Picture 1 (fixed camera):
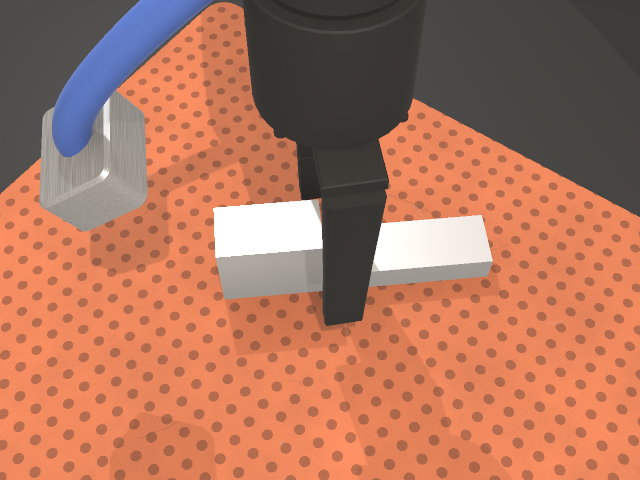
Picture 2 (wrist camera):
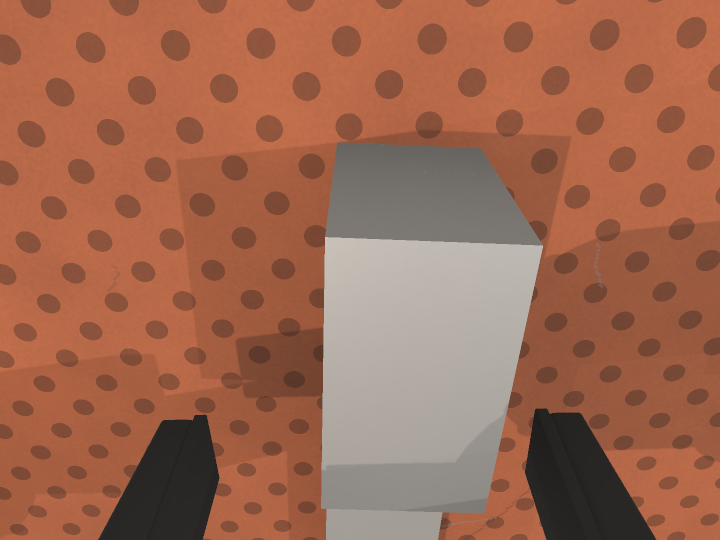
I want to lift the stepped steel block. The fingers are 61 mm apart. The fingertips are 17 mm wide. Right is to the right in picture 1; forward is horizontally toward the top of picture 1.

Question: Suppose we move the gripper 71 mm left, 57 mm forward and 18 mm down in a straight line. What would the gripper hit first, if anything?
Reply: The stepped steel block
